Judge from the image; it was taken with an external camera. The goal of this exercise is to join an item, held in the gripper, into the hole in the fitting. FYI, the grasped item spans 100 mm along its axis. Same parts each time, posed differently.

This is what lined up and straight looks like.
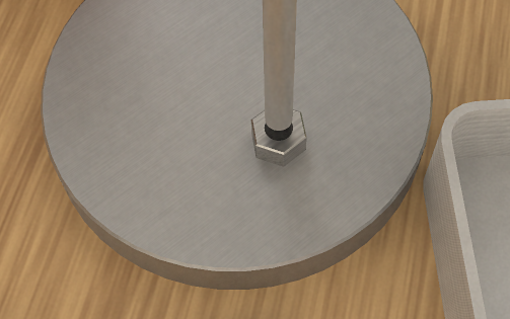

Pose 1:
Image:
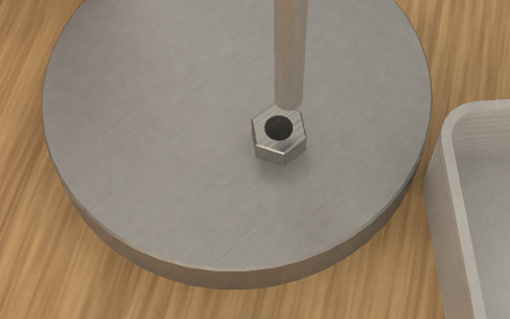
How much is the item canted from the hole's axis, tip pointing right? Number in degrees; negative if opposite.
0.0
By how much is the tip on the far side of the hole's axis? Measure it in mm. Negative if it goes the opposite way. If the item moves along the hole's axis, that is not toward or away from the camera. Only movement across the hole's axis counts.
0.5
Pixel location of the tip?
(288, 98)
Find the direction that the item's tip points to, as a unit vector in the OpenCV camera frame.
[-0.05, 0.51, 0.86]

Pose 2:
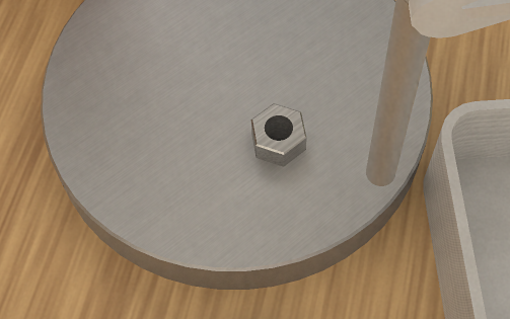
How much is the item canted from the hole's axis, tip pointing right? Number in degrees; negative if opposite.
1.0
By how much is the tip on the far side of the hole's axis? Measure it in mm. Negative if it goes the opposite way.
-14.7
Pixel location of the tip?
(380, 172)
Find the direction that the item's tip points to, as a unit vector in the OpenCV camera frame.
[-0.03, 0.49, 0.87]

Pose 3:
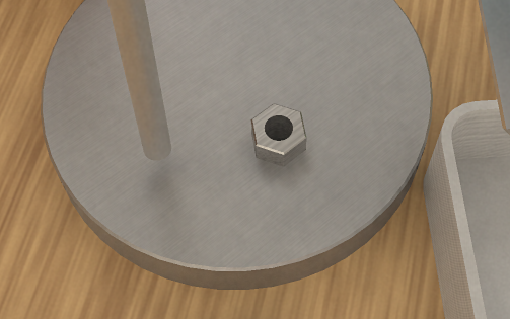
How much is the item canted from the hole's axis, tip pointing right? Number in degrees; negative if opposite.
-0.9
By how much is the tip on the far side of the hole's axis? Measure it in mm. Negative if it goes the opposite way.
-1.8
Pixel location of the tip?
(157, 148)
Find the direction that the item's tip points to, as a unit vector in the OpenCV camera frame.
[-0.05, 0.56, 0.83]

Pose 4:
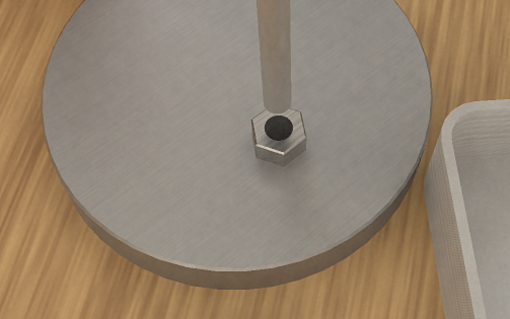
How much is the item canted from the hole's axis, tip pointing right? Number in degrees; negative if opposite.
1.3
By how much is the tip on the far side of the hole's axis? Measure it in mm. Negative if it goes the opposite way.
2.2
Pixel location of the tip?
(277, 101)
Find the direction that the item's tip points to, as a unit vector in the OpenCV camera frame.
[-0.03, 0.52, 0.85]

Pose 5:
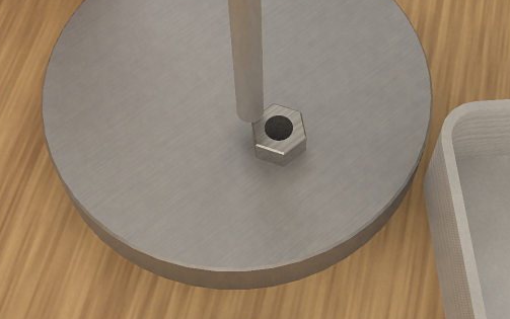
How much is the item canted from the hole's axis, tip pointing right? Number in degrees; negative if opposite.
0.0
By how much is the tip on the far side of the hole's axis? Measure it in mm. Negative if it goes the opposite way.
4.9
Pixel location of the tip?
(250, 110)
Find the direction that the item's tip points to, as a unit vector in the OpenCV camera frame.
[-0.05, 0.51, 0.86]

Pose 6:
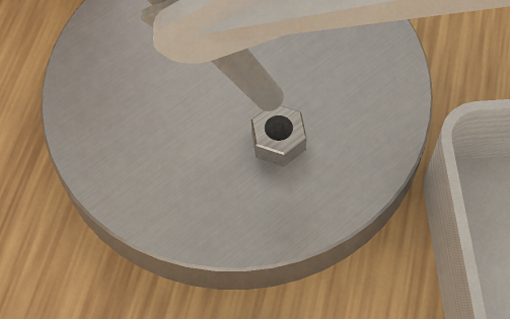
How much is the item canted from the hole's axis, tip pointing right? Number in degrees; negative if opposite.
10.7
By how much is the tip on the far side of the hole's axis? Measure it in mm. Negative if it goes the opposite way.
-0.1
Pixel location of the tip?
(269, 97)
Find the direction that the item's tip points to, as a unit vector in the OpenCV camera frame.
[0.13, 0.22, 0.97]

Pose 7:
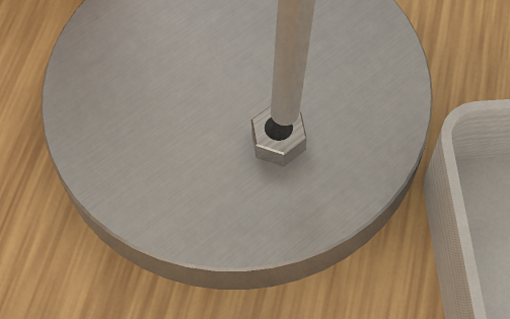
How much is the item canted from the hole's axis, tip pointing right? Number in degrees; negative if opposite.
-1.9
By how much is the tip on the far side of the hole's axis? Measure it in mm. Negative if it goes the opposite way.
-2.8
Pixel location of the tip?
(284, 112)
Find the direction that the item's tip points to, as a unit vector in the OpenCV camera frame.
[-0.08, 0.43, 0.90]
